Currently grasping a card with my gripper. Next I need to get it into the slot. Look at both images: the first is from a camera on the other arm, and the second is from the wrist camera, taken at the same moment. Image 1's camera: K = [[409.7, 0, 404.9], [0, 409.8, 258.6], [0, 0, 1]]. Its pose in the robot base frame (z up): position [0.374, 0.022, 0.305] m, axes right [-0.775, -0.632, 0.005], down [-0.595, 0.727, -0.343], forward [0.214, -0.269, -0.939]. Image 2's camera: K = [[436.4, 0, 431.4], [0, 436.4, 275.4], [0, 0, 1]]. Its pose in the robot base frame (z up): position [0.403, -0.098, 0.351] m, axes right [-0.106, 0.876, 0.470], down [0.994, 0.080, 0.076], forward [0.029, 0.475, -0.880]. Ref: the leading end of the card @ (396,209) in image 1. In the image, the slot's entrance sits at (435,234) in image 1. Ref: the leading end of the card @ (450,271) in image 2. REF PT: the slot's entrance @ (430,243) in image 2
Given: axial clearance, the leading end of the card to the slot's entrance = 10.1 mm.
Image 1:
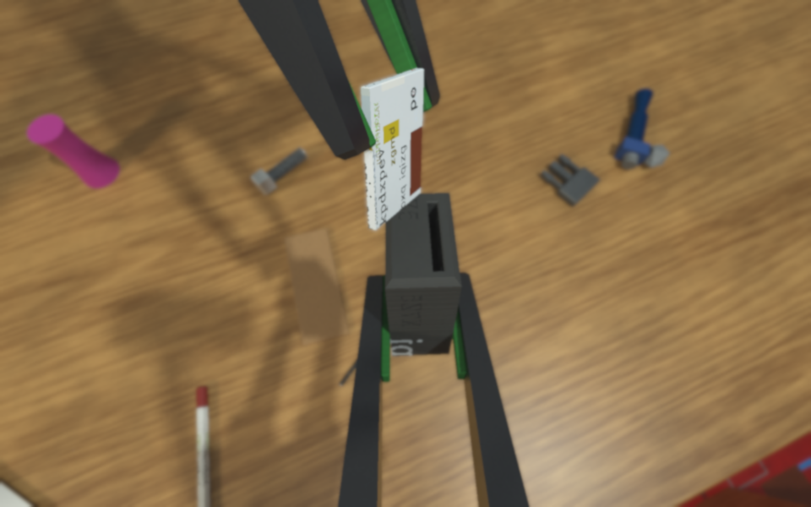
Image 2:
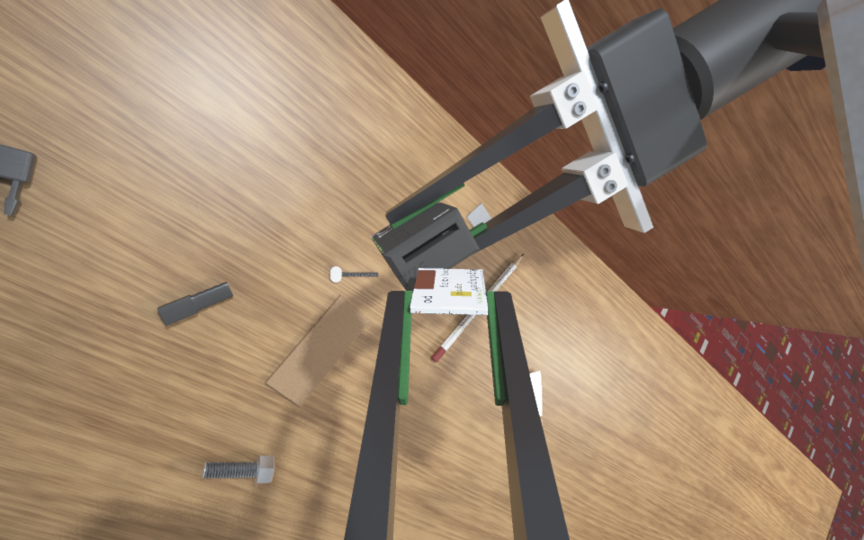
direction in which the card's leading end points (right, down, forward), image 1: [0.00, 0.83, 0.56]
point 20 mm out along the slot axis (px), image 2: (445,253)
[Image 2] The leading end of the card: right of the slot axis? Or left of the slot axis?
right
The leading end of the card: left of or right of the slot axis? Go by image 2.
right
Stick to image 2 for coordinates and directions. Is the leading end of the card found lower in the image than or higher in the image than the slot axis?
lower
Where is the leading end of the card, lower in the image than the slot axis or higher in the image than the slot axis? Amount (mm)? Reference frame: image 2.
lower, 9.2 mm
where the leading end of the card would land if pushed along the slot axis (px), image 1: (397,234)
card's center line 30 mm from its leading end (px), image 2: (448,308)
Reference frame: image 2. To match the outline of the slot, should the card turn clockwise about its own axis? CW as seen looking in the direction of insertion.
no
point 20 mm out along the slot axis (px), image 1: (439,180)
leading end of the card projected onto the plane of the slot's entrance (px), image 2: (443,265)
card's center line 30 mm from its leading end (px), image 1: (395,86)
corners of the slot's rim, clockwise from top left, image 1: (427,202), (437,201), (444,270), (432,270)
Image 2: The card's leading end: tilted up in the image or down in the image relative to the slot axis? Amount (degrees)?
up, 9°
